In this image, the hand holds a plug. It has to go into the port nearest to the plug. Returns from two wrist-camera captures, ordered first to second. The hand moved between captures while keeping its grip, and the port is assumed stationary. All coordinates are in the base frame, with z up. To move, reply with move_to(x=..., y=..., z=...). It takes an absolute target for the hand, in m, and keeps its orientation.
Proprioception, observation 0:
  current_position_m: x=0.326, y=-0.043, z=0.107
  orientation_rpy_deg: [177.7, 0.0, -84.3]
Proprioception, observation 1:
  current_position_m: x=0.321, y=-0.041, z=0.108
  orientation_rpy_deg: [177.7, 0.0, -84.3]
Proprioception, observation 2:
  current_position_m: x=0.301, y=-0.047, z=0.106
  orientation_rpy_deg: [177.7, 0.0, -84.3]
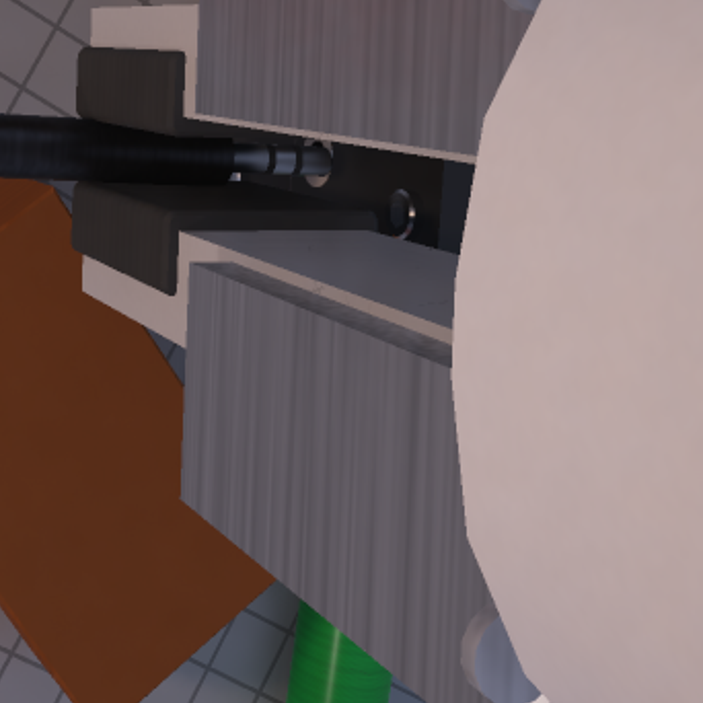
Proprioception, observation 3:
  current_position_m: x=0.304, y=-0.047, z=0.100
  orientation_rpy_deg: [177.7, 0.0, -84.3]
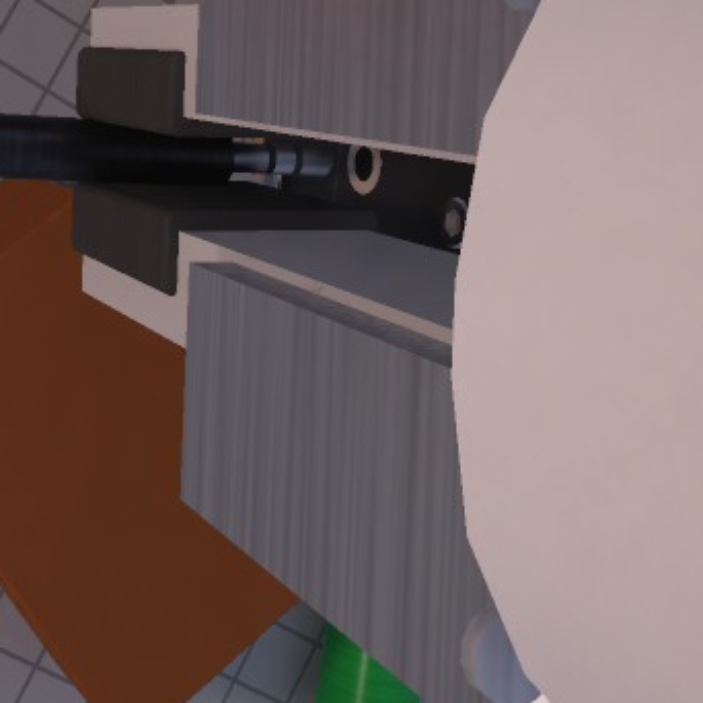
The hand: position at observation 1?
x=0.321, y=-0.041, z=0.108
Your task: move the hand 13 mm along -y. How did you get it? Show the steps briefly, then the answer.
Now at x=0.304, y=-0.047, z=0.100
Move by x=0.000, y=-0.013, z=0.000
x: 0.304 + 0.000 = 0.304
y: -0.047 - 0.013 = -0.060
z: 0.100 + 0.000 = 0.100
=> move_to(x=0.304, y=-0.060, z=0.100)
